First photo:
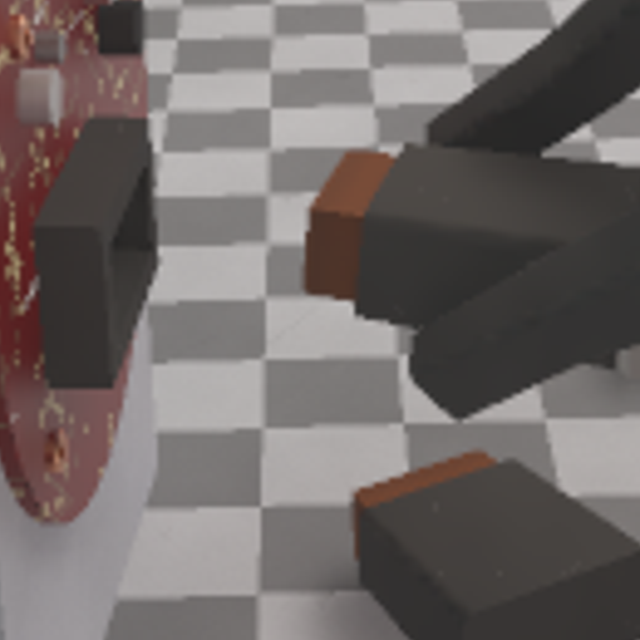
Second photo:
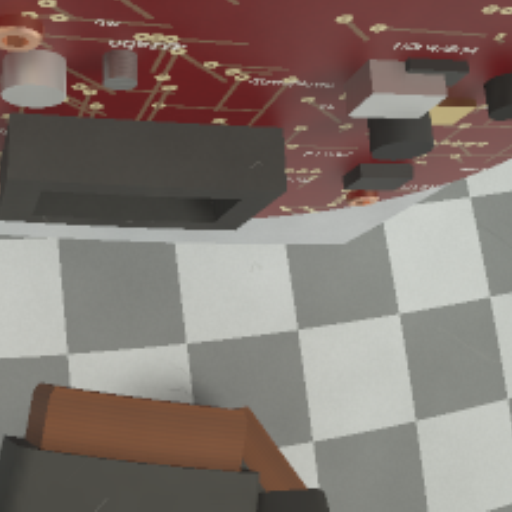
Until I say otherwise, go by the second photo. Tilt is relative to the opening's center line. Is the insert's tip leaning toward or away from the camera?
It's leaning toward the camera.
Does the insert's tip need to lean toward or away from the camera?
It needs to lean away from the camera.
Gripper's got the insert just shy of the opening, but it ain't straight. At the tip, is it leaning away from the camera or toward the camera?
Toward
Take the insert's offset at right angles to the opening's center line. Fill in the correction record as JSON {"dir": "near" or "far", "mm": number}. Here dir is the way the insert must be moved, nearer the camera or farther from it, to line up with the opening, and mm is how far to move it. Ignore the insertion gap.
{"dir": "far", "mm": 5}
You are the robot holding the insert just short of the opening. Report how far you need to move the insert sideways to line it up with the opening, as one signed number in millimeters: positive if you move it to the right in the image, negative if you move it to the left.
-1 mm
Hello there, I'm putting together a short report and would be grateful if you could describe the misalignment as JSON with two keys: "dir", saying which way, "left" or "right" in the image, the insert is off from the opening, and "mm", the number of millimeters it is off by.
{"dir": "right", "mm": 1}
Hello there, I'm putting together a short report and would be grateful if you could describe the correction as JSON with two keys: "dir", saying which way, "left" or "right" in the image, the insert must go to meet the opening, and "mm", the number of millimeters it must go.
{"dir": "left", "mm": 1}
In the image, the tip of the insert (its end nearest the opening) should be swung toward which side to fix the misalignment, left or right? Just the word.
left
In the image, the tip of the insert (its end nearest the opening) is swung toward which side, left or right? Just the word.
right
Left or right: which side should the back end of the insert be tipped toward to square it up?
Right
